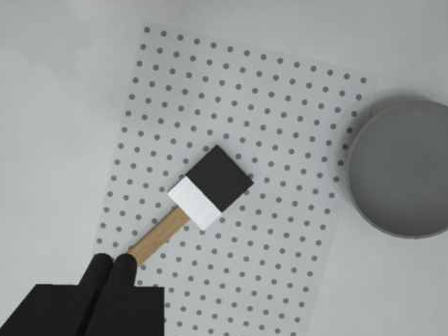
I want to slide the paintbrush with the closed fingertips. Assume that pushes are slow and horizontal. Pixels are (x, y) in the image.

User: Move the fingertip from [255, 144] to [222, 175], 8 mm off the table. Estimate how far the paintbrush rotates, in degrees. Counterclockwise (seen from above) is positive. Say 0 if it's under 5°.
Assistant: 0
